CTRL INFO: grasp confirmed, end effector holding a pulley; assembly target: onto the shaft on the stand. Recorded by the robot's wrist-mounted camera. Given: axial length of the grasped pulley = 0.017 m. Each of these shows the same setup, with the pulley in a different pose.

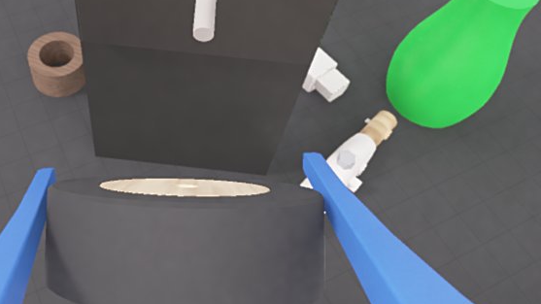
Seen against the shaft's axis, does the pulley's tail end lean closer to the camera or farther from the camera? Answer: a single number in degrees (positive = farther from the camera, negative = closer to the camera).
31

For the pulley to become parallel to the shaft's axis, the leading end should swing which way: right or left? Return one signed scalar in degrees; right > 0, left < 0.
4
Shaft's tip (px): (203, 34)
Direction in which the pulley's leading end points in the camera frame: [0.02, -0.99, 0.10]

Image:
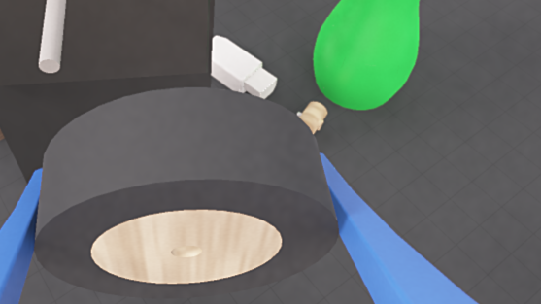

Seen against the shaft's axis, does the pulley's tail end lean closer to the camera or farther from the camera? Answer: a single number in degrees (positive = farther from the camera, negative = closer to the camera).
0

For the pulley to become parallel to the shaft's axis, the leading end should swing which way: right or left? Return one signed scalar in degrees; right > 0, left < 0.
0
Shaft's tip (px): (49, 66)
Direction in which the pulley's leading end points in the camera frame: [-0.04, -0.78, 0.63]

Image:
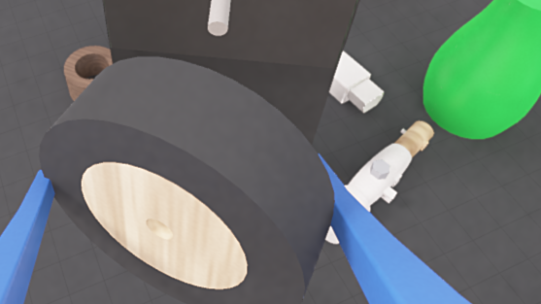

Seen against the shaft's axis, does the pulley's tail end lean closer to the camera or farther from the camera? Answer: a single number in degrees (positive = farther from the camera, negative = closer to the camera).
-4

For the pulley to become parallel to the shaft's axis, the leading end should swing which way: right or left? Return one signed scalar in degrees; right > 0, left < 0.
-20
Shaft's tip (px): (217, 28)
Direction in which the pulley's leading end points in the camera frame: [0.49, -0.63, 0.61]

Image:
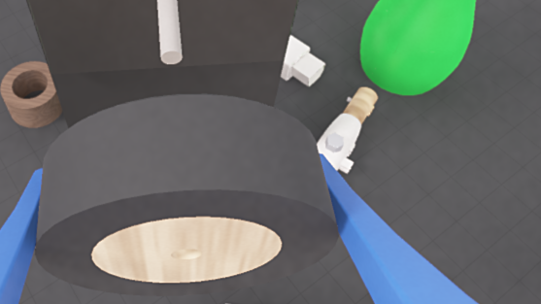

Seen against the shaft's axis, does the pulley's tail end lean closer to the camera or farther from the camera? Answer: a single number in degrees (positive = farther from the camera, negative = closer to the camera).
0

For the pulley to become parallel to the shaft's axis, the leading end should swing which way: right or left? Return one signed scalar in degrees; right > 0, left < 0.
0
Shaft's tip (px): (171, 57)
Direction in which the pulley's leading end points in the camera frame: [-0.05, -0.80, 0.60]

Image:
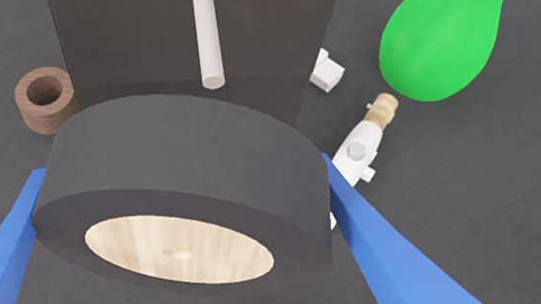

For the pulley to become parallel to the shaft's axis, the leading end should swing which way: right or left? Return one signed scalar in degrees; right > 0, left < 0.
-10
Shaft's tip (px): (213, 82)
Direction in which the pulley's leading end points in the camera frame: [0.14, -0.80, 0.58]

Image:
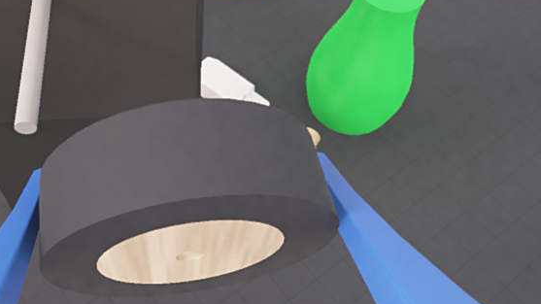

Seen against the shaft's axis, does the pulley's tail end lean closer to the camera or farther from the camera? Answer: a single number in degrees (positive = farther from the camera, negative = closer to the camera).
3

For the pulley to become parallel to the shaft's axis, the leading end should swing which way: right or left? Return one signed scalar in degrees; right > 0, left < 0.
5
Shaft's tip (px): (25, 127)
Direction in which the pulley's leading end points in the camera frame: [-0.13, -0.81, 0.57]

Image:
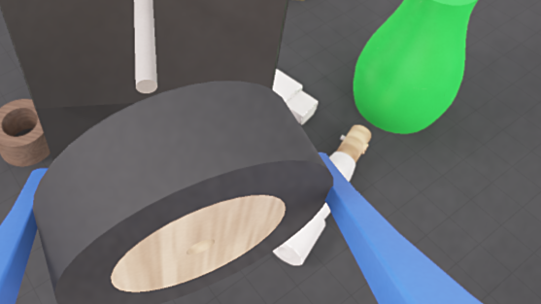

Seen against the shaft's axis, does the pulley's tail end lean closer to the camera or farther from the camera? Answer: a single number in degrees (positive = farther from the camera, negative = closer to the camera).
4

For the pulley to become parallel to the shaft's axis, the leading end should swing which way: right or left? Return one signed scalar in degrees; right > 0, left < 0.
18
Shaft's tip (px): (146, 86)
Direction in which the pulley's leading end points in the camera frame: [-0.36, -0.74, 0.58]

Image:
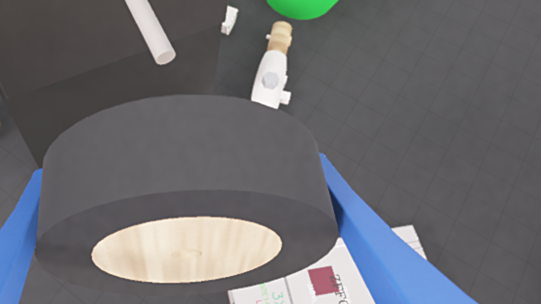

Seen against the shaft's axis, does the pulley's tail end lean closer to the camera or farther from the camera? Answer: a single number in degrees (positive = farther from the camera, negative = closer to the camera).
-9

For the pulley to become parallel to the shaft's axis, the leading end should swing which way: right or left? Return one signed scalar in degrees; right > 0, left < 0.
-18
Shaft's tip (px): (165, 57)
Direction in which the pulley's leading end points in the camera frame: [-0.05, -0.80, 0.60]
